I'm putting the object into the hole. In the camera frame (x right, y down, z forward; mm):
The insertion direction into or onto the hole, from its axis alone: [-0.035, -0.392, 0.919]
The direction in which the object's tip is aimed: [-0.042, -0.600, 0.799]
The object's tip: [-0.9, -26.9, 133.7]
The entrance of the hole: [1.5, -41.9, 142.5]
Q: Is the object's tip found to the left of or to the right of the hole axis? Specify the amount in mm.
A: left, 2.9 mm

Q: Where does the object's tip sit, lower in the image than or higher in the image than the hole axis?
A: lower

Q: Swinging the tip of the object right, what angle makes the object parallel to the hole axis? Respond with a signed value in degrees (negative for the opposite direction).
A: 0.5

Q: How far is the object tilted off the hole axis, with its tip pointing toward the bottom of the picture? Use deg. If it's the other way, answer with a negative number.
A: -13.8
